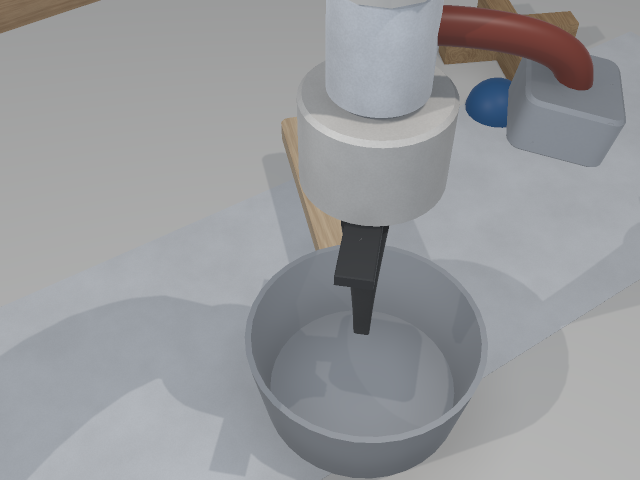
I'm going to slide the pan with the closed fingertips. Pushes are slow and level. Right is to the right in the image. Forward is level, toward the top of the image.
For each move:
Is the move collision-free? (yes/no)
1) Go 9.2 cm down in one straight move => no
